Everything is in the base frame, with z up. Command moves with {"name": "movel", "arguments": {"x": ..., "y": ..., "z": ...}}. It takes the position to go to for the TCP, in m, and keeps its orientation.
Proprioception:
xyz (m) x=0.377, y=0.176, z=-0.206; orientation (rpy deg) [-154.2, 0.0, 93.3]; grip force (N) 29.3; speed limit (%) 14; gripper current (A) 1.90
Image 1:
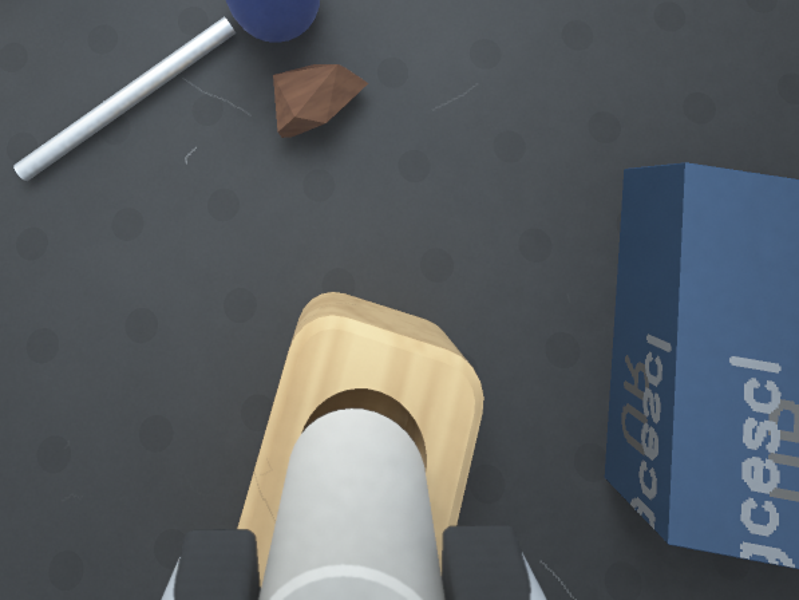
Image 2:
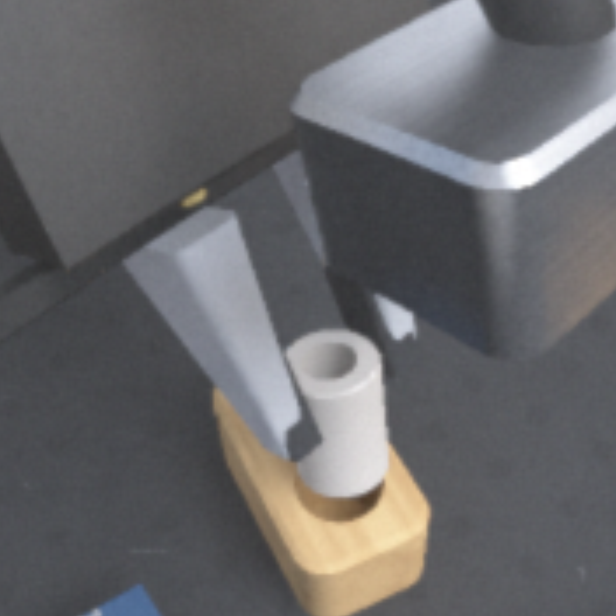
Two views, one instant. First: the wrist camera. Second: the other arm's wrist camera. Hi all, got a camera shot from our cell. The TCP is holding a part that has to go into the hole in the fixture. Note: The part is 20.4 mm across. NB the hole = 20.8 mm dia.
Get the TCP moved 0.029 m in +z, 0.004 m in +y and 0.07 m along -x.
{"name": "movel", "arguments": {"x": 0.307, "y": 0.180, "z": -0.177}}
